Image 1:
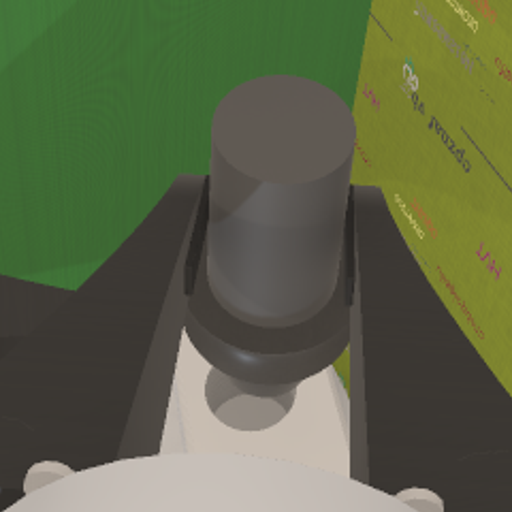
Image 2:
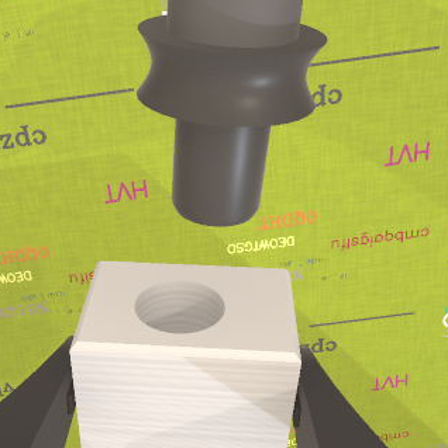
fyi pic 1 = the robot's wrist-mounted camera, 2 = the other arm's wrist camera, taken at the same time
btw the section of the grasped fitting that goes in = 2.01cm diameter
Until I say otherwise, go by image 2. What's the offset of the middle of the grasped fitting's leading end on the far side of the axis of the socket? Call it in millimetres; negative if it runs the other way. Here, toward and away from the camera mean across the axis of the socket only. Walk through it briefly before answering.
Image 2: tip at (214, 208), socket at (179, 305)
Image 1: tip at (265, 359), socket at (250, 388)
Let g be the gap along the axis, d the offset away from image 2's camera, and s the offset to the right in image 2
s ≈ 7.6 mm
In image 2 it looks 22.4 mm out along the axis: 0.81 g + 0.58 d - 0.02 s = 22.4
In image 1 it looks 3.3 mm across the axis (right is positive): 0.98 d + 0.22 s = 3.3
Solving: g = 26.7 mm, d = 1.7 mm
Final answer: 1.7
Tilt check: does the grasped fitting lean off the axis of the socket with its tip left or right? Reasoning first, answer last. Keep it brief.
Tip at (214, 208)
30 mm back along its center line: (228, 71)
If it were straight, that would be at (221, 72)
The difference has a component of 6.1 px right
At about 5.02 px/mm, that's 6.1 / 5.02 = 1.2 mm
Its back end leans asin(1.2 / 30) = 2° that way, so its tip points left
Final answer: Left
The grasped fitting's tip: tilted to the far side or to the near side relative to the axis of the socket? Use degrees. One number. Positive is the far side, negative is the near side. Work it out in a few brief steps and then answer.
If it were straight, the grasped fitting would be seen about 63° from end-on
It's seen about 64° from end-on
Its back end leans 64 - 63 = 1° to the far side, so its tip points to the near side
Final answer: -1
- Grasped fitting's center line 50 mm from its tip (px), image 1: (275, 233)
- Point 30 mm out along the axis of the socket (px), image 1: (250, 324)
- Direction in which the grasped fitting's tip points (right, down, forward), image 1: [-0.05, 0.65, 0.76]
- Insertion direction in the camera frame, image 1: [-0.02, 0.67, 0.74]
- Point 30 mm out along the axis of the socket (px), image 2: (181, 196)
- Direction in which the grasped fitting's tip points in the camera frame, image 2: [-0.04, 0.80, 0.60]
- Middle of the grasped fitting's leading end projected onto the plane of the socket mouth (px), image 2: (209, 302)
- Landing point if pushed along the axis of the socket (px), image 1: (264, 414)
